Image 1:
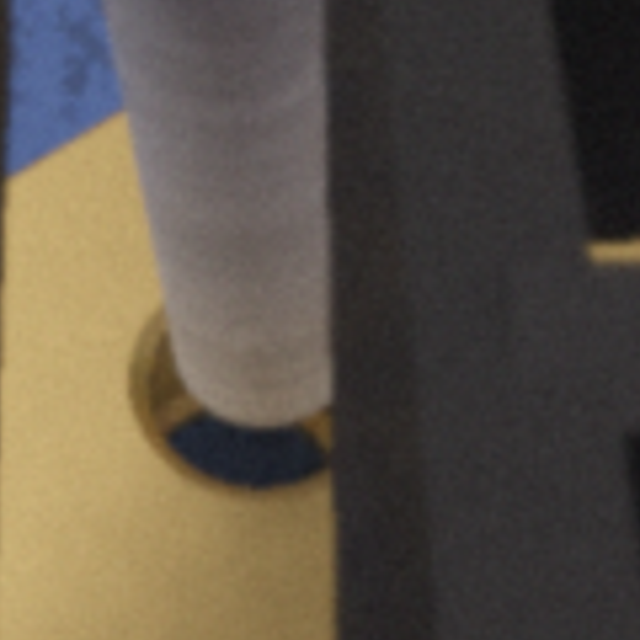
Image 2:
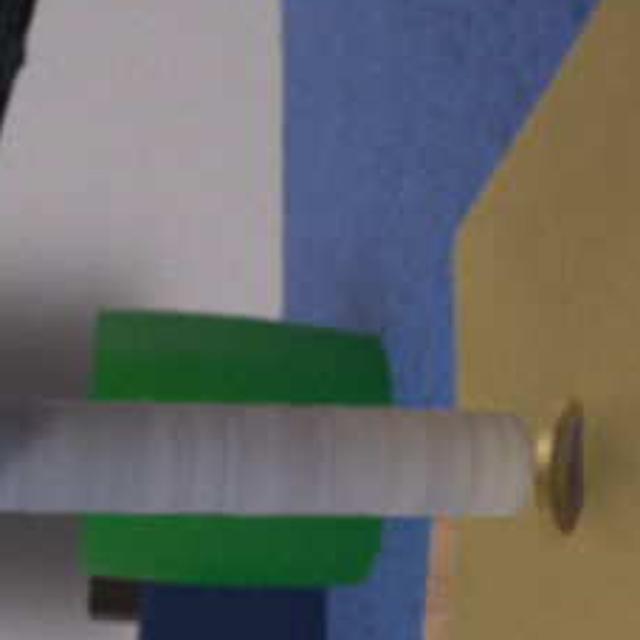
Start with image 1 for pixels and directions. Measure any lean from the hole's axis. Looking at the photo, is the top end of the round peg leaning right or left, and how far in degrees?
Left, 7°
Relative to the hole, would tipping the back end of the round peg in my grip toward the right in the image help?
Yes
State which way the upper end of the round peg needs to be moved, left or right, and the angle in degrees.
Right, 7 degrees
